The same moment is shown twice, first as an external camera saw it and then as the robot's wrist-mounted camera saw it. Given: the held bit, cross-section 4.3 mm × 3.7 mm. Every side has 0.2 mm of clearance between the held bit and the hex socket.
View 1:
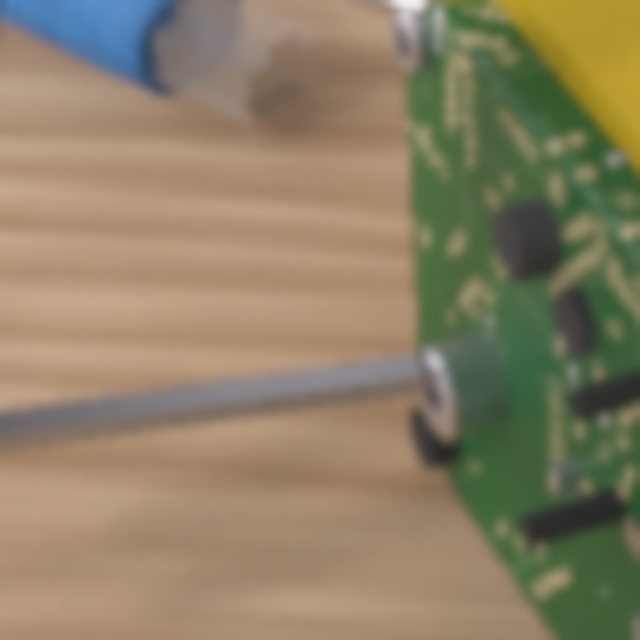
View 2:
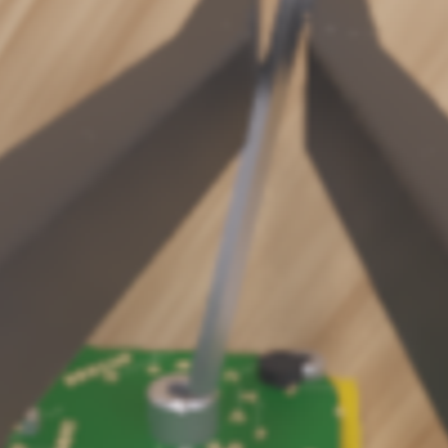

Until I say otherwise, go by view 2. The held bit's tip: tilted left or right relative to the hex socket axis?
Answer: left
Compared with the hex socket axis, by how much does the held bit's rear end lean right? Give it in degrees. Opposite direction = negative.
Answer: 11
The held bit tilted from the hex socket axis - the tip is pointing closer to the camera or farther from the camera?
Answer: farther
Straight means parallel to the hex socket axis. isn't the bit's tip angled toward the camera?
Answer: no
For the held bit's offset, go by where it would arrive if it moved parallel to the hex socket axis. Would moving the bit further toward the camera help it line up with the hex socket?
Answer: No
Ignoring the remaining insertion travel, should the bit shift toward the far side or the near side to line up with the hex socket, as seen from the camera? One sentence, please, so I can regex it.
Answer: It should shift toward the far side.
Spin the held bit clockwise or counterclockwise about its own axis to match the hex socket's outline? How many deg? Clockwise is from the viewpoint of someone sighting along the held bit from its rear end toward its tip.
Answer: Can't tell exactly from this view: somewhere between 20 degrees clockwise and 20 degrees counterclockwise. I'd look again from closer, or from another side.
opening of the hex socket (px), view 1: x=431, y=394
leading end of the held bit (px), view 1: x=417, y=373
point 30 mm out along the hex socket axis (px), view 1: x=113, y=488
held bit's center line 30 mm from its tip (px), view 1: x=83, y=419
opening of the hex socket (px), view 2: x=182, y=389
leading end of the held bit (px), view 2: x=200, y=390
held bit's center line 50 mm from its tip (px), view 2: x=287, y=28
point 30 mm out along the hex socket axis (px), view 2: x=182, y=173
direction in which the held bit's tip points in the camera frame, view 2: [-0.23, 0.94, 0.24]
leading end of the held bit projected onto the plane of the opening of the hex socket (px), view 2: x=200, y=393
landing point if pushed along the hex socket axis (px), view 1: x=422, y=371
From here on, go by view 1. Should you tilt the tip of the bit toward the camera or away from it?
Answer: away
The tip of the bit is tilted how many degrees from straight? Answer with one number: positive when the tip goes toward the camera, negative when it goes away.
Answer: +8°
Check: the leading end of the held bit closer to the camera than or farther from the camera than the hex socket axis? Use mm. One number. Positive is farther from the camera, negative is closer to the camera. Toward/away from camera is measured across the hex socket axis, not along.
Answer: 1.2
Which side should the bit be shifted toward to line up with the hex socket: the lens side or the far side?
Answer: the lens side
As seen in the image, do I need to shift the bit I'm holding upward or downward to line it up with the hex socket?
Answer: downward
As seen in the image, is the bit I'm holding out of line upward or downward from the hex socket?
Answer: upward
